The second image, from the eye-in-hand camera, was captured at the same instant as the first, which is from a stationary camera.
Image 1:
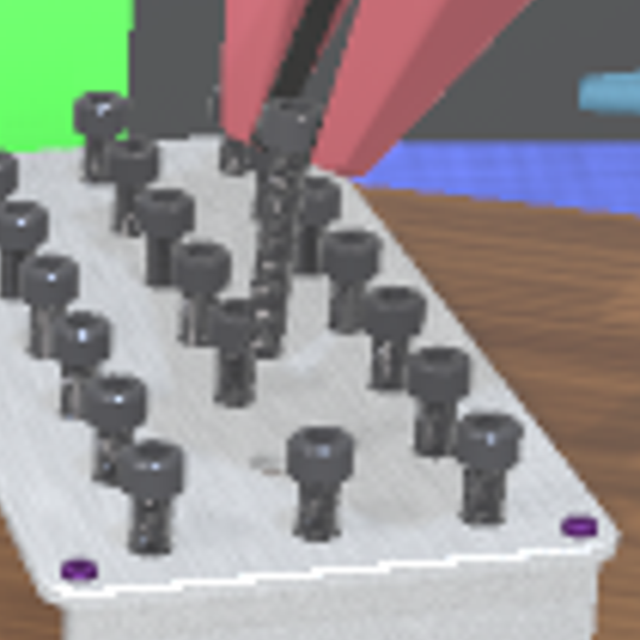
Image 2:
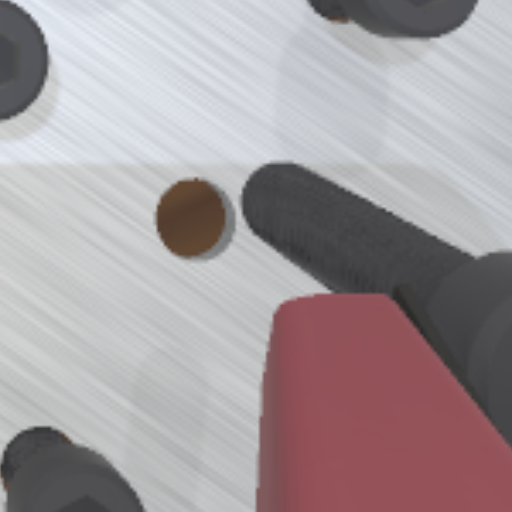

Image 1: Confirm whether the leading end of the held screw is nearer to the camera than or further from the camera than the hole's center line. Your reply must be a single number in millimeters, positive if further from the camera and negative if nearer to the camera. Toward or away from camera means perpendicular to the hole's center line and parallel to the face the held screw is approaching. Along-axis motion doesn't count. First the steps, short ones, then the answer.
Image 1: tip at (262, 352), hole at (274, 463)
Image 2: tip at (281, 202), hole at (195, 219)
Let g be the gap along the axis, d the offset away from image 1's camera, and s the offset to the right in image 1
s ≈ -2.4 mm
In image 1 it looks 15.5 mm out along the axis: 0.91 g + 0.41 d = 15.5
In image 2 it looks 4.9 mm out along the axis: 0.33 g + 0.84 d - 0.44 s = 4.9
Solving: g = 18.2 mm, d = -2.6 mm
Final answer: -2.6

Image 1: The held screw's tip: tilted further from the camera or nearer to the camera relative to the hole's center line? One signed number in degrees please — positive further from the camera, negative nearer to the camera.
-4

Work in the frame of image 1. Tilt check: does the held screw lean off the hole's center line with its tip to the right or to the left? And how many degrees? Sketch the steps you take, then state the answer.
Tip at (262, 352)
30 mm back along its center line: (290, 147)
If it were straight, that would be at (271, 150)
The difference has a component of 19.3 px to the right
At about 7.33 px/mm, that's 19.3 / 7.33 = 2.6 mm
Its rear end leans asin(2.6 / 30) = 5° that way, so its tip points to the left
Final answer: left, 5°

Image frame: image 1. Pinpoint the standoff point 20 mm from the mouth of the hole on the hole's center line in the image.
(280, 334)

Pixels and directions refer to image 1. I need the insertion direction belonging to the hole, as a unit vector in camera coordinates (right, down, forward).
[0.05, 0.85, 0.52]

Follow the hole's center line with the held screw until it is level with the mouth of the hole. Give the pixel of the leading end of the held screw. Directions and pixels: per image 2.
(196, 176)

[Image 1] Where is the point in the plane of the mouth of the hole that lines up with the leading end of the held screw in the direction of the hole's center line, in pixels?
(256, 469)

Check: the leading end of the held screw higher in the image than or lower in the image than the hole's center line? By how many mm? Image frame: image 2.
higher, 3.4 mm
